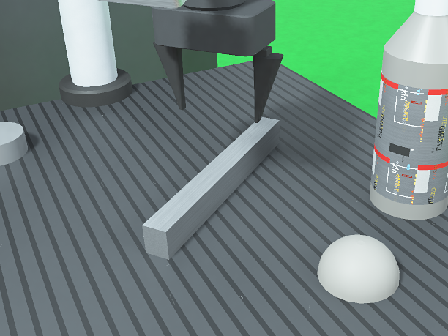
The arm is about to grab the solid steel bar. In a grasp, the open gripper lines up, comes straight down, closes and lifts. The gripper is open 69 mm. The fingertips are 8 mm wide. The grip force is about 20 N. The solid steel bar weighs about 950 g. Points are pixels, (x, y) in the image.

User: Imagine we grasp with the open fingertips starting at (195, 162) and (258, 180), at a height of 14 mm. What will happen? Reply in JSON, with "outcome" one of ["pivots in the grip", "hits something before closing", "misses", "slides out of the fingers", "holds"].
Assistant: {"outcome": "holds"}
